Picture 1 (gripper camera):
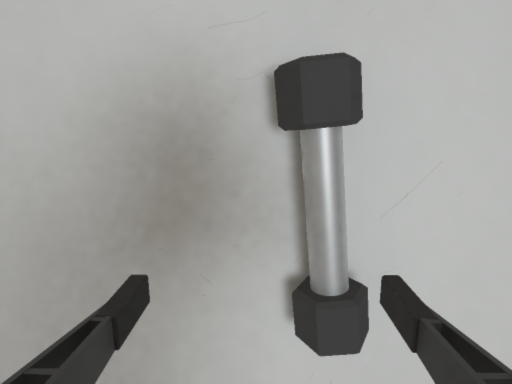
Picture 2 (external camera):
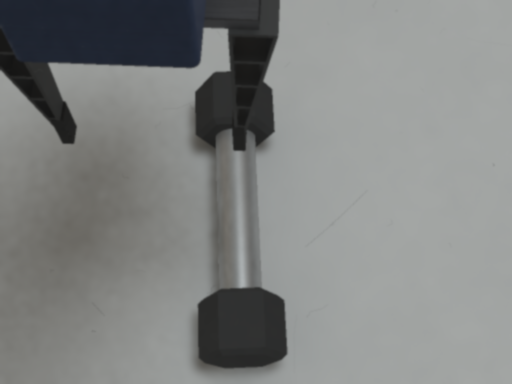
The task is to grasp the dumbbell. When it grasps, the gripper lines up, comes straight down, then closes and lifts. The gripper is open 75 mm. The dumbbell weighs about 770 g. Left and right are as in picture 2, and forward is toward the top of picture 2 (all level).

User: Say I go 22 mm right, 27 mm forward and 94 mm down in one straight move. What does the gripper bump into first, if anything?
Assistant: Nothing
